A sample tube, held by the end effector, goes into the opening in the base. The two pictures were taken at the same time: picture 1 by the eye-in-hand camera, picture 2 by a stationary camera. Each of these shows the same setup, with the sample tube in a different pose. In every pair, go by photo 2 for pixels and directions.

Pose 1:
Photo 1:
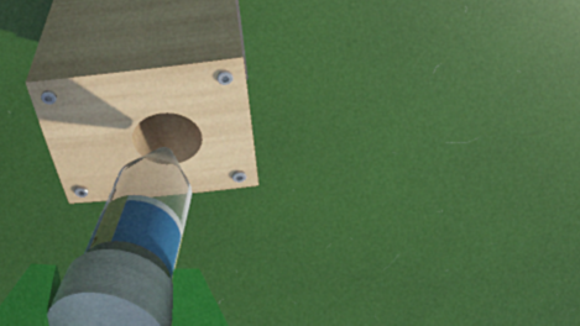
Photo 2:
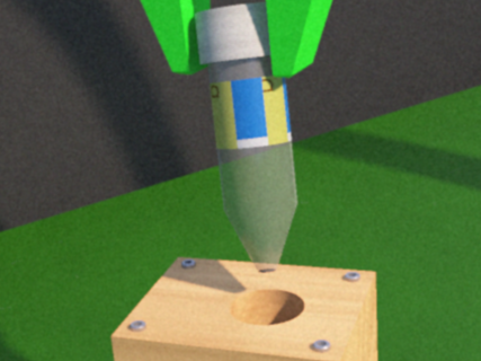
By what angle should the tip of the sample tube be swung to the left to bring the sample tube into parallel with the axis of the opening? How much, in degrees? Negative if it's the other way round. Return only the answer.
2
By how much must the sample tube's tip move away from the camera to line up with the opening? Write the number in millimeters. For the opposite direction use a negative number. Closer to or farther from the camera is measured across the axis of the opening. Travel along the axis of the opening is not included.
-2.7
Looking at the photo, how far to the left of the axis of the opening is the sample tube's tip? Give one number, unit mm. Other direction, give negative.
-0.8
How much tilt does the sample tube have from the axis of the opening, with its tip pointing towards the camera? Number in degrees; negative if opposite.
14
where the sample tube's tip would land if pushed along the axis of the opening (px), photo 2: x=269, y=301
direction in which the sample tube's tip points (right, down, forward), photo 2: [0.12, 0.98, 0.14]

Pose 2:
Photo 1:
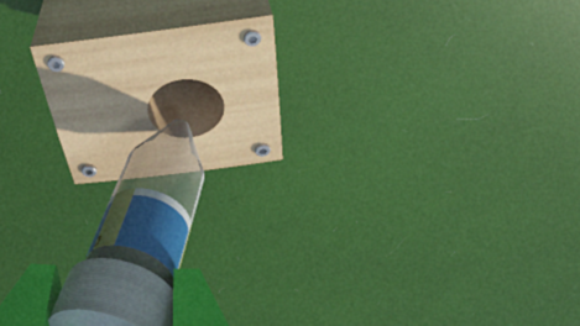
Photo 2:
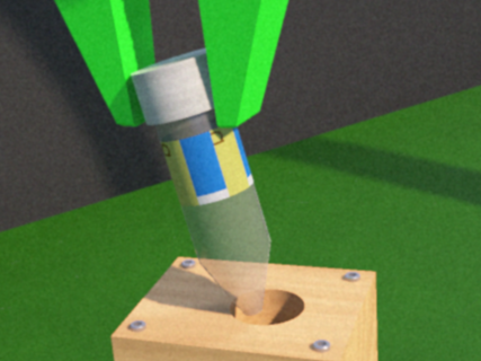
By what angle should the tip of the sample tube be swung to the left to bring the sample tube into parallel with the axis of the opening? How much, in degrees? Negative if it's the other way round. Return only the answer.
12
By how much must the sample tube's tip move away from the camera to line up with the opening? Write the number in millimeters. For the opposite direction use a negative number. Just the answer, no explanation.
3.9
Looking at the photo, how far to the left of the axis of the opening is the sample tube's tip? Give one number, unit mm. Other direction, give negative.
3.7
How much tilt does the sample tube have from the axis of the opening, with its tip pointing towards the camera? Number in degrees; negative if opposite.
7
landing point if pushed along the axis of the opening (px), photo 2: x=253, y=314
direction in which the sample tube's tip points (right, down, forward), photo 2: [0.30, 0.93, 0.22]

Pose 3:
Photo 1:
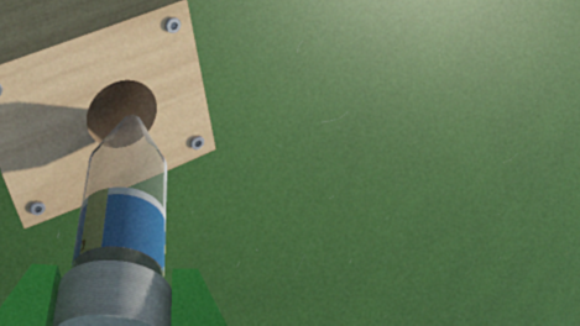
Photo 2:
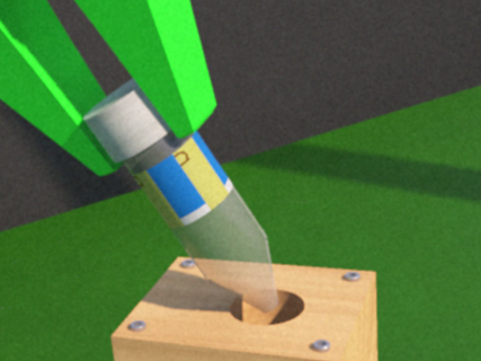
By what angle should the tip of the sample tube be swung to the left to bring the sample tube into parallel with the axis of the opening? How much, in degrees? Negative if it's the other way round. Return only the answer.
28
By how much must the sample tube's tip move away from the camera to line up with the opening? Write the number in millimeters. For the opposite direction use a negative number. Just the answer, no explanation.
2.9
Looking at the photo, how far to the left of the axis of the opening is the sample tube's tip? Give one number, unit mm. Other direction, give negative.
-0.9
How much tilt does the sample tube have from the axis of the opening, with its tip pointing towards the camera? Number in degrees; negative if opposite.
2
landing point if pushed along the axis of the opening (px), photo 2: x=270, y=311
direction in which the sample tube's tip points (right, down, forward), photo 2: [0.56, 0.79, 0.25]

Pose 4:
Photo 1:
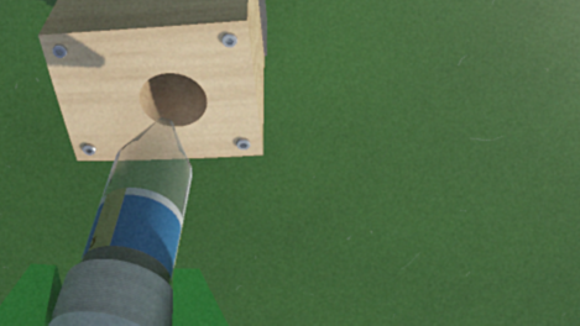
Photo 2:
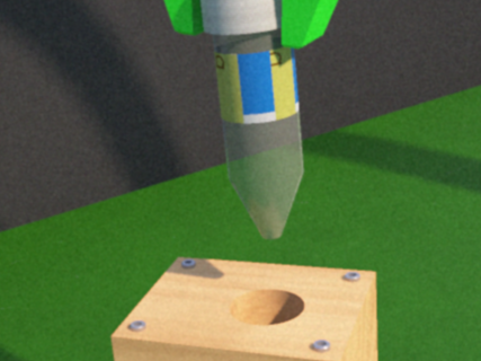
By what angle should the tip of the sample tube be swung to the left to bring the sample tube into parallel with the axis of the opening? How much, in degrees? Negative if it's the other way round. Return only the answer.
2
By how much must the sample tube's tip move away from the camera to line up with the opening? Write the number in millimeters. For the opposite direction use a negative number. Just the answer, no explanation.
-5.4
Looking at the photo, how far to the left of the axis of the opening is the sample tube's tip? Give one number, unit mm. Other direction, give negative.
-2.6
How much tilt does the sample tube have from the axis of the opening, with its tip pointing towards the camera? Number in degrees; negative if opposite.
1
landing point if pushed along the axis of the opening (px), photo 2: x=275, y=296
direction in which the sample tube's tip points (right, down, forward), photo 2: [0.13, 0.93, 0.35]

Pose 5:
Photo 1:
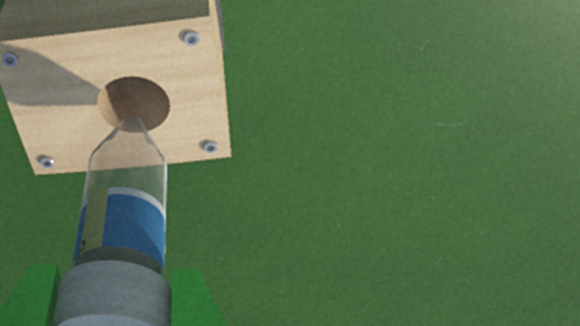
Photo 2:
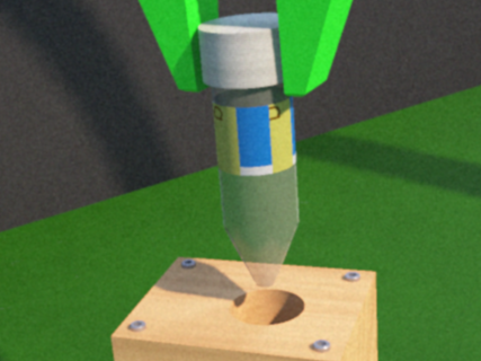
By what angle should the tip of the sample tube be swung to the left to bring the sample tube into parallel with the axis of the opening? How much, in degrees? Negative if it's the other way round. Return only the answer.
0
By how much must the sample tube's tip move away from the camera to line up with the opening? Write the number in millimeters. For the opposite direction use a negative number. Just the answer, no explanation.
0.0
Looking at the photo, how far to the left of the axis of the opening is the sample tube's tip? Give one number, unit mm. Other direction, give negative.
0.0
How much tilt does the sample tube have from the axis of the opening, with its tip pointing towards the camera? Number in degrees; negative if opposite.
0
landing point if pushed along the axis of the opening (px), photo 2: x=266, y=306
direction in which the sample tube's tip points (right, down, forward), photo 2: [0.10, 0.92, 0.37]

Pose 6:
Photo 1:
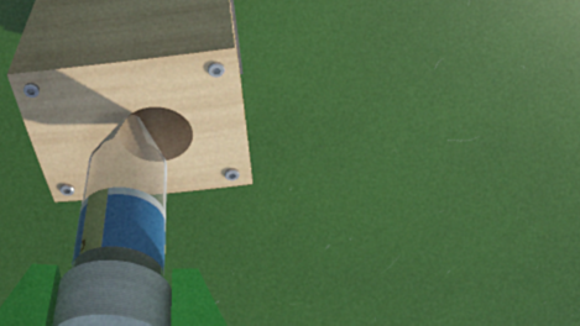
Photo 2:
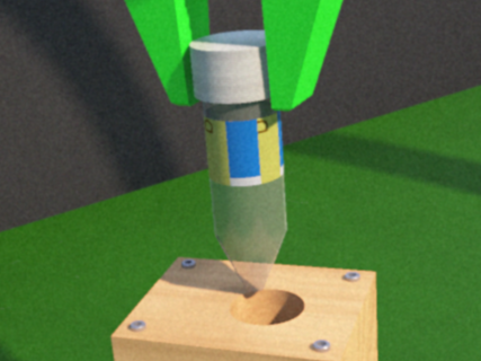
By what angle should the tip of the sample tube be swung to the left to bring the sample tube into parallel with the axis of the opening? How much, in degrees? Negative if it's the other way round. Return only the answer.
0
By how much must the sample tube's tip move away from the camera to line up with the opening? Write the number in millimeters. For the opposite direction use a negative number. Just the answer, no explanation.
-8.3
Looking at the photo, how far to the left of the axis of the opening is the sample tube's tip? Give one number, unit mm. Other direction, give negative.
2.9
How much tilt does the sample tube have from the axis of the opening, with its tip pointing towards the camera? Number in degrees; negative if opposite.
0
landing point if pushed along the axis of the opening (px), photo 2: x=255, y=293
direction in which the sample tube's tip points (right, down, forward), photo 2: [0.10, 0.92, 0.37]
